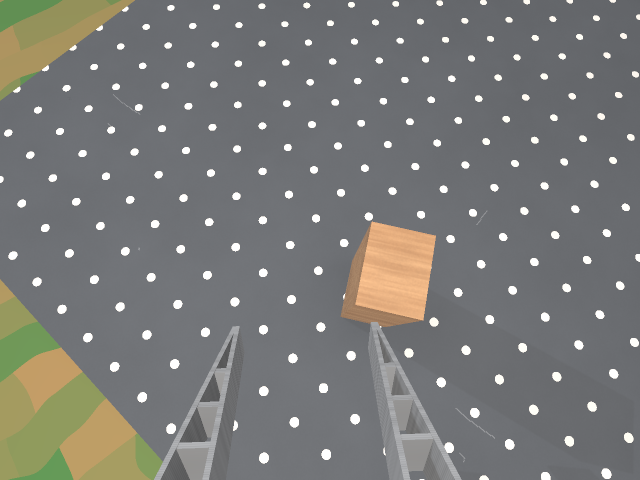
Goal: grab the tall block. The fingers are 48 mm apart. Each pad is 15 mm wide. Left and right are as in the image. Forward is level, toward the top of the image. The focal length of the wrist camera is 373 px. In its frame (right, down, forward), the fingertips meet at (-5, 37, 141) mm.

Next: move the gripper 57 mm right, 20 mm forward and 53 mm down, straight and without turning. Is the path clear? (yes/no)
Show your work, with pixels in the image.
Path of the gripper's tip: (306, 337) to (414, 300)
Height above the table: 65 mm to 12 mm
After 10 mm, a finger hits the tall block at (393, 316).
Answer: no
